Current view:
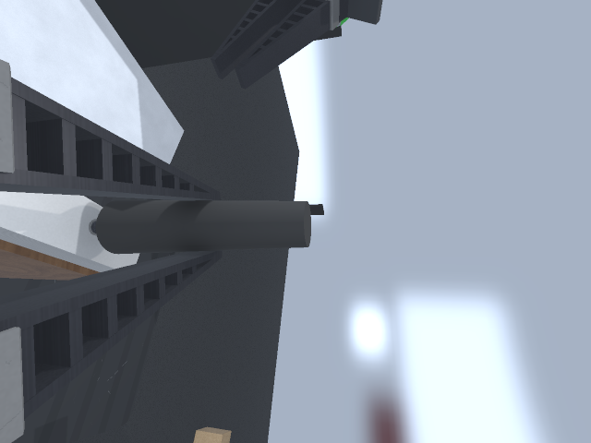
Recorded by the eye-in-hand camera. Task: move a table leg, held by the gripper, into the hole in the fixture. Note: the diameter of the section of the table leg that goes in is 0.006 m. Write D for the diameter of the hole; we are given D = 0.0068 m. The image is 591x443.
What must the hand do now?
It's lined up and straight, so slide it straight in.
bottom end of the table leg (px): (96, 227)
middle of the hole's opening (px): (96, 227)
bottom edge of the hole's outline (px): (96, 234)
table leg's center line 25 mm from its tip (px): (143, 226)
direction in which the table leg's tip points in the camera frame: [-0.98, 0.02, 0.21]
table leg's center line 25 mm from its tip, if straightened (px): (143, 226)
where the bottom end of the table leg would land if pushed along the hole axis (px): (96, 227)
